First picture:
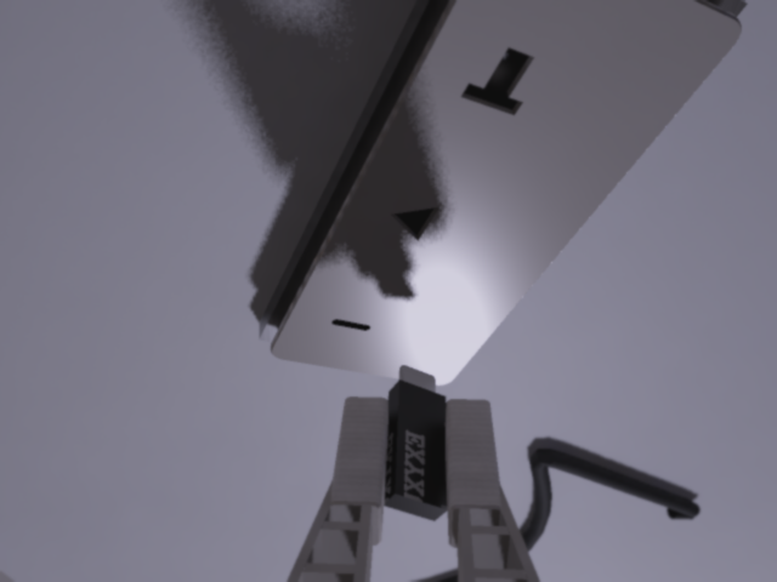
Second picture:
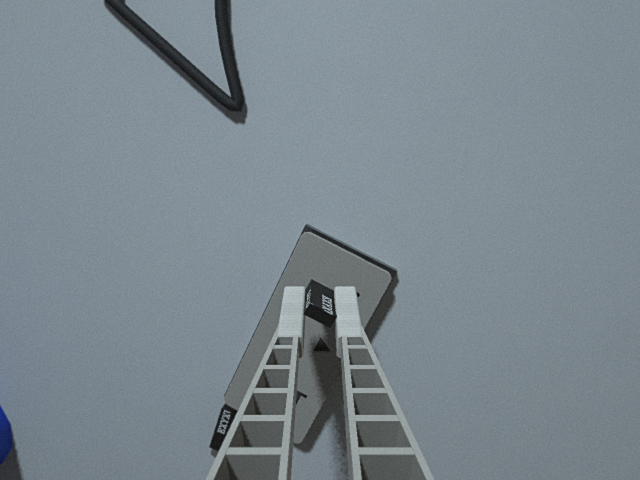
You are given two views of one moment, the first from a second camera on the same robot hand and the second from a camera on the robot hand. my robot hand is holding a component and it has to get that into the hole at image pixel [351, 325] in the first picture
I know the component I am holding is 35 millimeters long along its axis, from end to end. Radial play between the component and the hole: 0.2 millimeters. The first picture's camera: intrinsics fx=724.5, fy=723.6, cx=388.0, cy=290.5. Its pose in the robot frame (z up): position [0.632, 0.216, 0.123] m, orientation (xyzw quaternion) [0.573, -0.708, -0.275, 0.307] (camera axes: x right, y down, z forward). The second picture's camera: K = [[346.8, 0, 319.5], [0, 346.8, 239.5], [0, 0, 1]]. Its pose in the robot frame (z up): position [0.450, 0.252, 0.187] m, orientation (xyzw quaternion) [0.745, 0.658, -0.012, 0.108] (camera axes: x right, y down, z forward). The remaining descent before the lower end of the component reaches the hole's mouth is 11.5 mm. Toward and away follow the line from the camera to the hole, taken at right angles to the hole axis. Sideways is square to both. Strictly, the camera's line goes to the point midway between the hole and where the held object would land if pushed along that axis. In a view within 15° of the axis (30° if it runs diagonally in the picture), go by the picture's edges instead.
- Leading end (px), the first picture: [417, 372]
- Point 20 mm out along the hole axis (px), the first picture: [359, 395]
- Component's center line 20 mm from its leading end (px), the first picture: [416, 445]
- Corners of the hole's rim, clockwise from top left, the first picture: [334, 318], [371, 325], [368, 331], [330, 324]
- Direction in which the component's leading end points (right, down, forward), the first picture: [0.04, -0.70, 0.71]
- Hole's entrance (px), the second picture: [351, 291]
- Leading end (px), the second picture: [320, 284]
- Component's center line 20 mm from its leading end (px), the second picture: [320, 300]
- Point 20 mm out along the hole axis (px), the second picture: [347, 304]
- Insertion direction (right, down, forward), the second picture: [0.16, -0.14, 0.98]
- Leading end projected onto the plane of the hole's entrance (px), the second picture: [323, 278]
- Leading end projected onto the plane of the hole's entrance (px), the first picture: [410, 334]

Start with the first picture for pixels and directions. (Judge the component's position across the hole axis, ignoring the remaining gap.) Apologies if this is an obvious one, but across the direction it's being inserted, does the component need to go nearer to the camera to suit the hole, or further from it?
nearer

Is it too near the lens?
No

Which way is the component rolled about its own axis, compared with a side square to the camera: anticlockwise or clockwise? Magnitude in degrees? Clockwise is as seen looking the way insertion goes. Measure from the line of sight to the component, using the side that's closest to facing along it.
29° clockwise

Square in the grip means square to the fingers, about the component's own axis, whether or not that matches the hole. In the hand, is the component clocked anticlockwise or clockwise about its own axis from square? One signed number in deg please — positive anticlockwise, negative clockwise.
-29

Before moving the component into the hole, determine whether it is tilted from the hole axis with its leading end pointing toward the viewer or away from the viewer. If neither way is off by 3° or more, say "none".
Away

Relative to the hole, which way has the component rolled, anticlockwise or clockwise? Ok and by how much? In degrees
3° clockwise

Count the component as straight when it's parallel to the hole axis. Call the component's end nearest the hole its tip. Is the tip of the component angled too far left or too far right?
Too far right

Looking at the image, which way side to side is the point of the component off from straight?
Right
